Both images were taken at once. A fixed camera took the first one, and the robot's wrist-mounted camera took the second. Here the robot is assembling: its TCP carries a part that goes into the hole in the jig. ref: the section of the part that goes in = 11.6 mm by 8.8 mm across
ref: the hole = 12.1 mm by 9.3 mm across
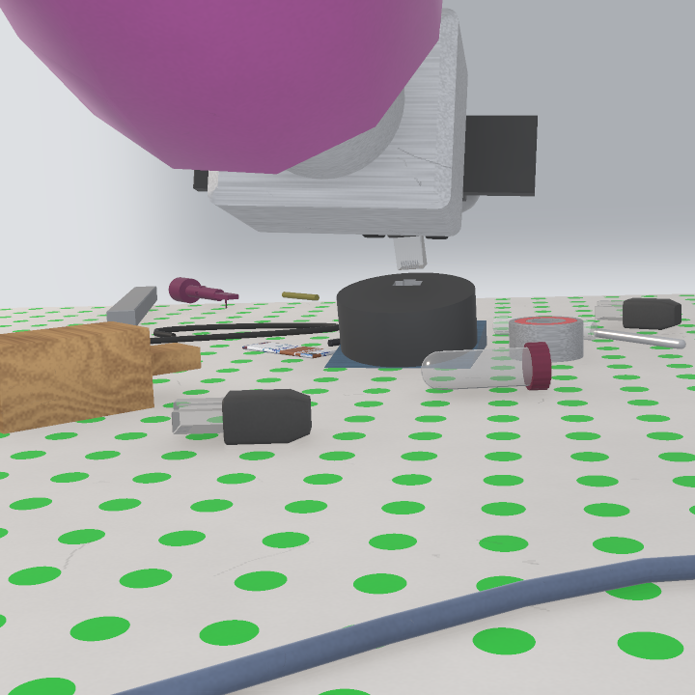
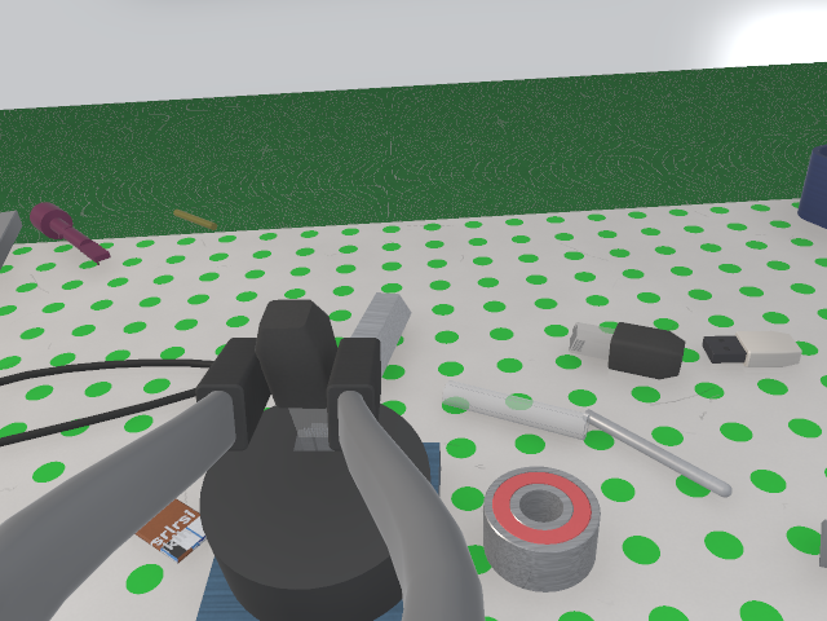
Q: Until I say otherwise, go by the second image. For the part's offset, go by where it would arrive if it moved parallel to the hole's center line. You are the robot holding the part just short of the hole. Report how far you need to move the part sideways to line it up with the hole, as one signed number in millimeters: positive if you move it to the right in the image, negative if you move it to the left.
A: -2.1 mm

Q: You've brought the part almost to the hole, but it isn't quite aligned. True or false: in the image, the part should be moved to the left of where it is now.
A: True

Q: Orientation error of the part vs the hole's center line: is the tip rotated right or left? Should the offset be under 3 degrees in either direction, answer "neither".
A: right

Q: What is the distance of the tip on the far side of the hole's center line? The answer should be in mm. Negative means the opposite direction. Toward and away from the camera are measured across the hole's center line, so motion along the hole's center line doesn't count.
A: -2.8

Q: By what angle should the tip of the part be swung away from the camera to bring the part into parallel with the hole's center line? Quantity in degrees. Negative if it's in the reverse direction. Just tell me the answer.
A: 1
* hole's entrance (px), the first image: (407, 283)
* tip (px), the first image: (412, 267)
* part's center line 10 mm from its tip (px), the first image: (409, 244)
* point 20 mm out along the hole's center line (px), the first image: (404, 238)
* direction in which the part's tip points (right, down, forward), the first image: [0.15, 0.94, 0.30]
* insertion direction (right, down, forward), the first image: [0.08, 0.94, 0.32]
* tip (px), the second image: (323, 427)
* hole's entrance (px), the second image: (318, 440)
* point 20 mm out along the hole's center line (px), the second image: (306, 389)
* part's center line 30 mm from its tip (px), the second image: (296, 344)
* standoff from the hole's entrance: 7.6 mm
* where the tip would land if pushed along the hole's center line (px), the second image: (327, 446)
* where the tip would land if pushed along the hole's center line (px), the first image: (413, 284)

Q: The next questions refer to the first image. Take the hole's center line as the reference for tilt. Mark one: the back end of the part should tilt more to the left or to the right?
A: right
